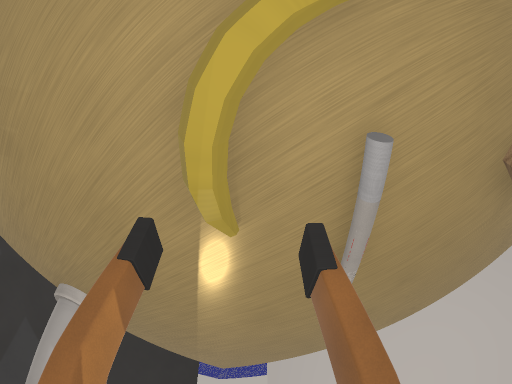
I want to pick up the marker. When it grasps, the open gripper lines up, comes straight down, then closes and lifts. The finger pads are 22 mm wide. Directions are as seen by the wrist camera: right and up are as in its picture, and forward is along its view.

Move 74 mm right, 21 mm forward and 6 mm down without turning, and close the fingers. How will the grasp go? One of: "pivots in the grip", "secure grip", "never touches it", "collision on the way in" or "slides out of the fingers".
never touches it
